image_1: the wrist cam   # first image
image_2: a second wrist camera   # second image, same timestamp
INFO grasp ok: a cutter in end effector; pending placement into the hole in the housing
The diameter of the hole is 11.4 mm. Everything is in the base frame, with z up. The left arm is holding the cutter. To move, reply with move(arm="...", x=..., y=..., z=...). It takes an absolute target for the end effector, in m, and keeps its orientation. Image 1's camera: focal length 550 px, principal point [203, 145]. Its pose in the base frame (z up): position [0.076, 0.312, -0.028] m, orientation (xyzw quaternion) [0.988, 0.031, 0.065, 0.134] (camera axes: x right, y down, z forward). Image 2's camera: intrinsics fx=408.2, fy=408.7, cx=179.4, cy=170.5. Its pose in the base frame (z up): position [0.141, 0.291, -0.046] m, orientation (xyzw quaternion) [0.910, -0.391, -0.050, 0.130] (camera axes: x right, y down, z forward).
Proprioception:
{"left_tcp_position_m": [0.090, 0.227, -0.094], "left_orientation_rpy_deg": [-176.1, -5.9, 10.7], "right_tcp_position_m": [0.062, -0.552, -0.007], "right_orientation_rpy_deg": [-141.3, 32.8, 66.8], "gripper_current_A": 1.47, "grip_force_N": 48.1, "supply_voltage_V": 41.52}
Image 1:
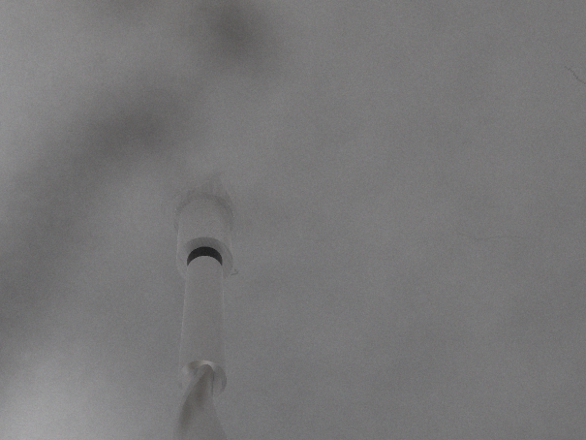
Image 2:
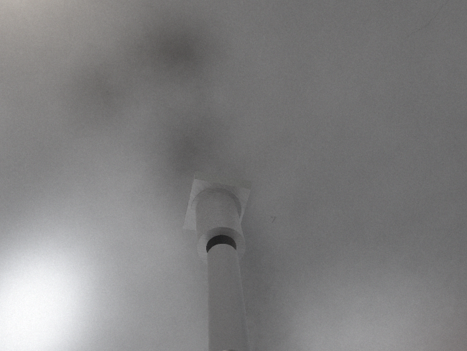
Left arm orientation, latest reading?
[-176.1, -5.9, 10.7]
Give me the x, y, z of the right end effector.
[0.062, -0.552, -0.007]
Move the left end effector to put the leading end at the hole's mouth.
move(arm="left", x=0.090, y=0.227, z=-0.098)
